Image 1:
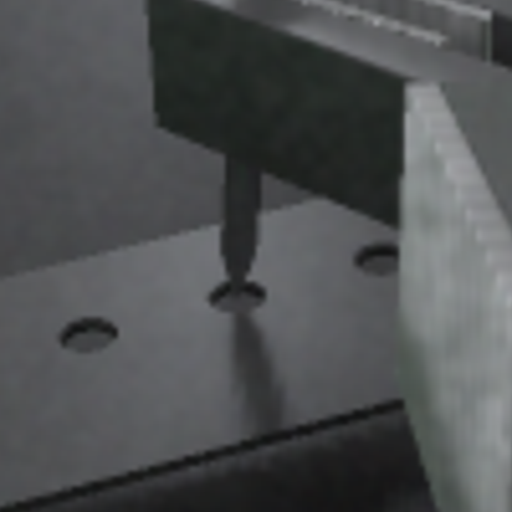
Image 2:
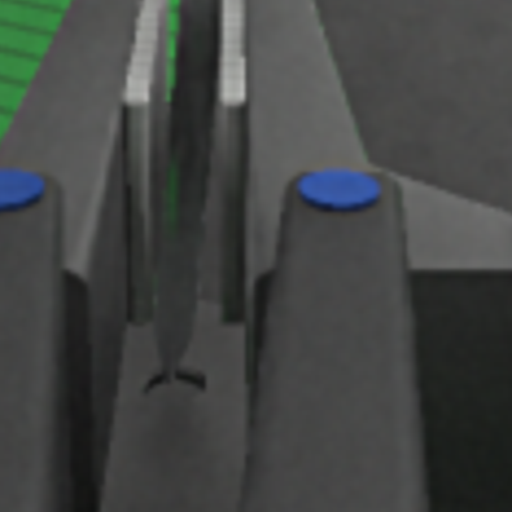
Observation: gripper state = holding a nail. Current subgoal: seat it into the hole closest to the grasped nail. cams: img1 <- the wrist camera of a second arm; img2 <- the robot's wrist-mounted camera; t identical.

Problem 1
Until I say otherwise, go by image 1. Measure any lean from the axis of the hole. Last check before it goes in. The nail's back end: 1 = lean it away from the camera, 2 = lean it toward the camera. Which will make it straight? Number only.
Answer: 2
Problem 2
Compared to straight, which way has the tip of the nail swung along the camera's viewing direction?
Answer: Toward the camera
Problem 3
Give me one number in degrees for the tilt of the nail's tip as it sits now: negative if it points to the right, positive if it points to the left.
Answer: +7°
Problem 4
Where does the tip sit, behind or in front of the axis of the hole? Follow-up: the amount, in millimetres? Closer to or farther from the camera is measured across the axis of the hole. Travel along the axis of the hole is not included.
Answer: 0.4 mm in front
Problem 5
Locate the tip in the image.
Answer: (235, 297)
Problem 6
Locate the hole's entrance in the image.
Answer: (237, 296)
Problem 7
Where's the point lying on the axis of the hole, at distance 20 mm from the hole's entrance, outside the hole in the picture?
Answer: (224, 153)
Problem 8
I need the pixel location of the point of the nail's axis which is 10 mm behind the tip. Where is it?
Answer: (240, 224)
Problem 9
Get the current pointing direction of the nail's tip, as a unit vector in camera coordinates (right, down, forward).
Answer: [-0.03, 0.89, 0.45]
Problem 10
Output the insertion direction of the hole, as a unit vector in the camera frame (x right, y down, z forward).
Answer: [0.10, 0.86, 0.49]
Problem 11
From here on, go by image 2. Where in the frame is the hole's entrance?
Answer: (173, 383)
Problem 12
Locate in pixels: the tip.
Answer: (168, 383)
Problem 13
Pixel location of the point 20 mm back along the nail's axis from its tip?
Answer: (183, 212)
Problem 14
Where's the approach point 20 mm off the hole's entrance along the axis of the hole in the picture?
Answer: (164, 207)
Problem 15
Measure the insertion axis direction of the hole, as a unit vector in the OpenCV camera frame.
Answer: [0.03, 0.96, 0.29]
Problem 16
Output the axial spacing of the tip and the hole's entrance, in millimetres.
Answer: 0.2
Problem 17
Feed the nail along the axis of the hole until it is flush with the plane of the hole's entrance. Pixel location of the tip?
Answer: (168, 384)
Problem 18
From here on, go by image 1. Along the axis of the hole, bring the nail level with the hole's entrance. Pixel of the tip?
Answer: (235, 298)
